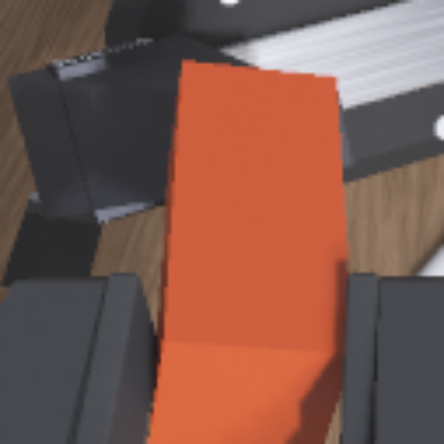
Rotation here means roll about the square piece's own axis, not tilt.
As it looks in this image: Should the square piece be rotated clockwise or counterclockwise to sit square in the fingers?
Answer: counterclockwise
